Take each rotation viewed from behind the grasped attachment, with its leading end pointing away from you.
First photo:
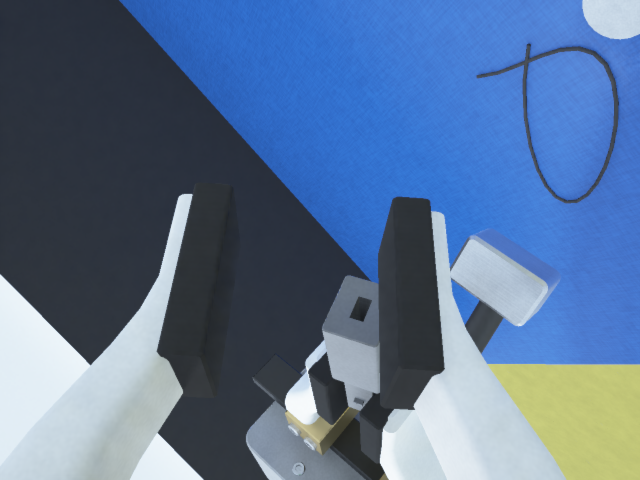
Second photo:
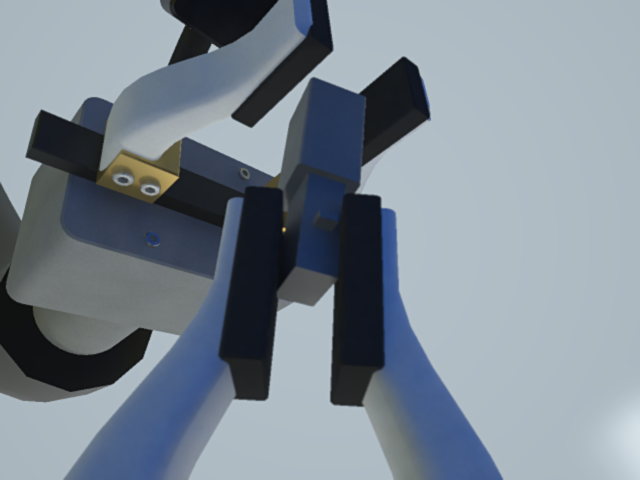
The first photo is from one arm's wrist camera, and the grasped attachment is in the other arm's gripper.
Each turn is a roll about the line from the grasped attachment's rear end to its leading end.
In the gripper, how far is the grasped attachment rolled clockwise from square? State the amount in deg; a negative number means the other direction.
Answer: 18
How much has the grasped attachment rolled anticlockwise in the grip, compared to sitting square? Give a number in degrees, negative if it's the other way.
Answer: -18
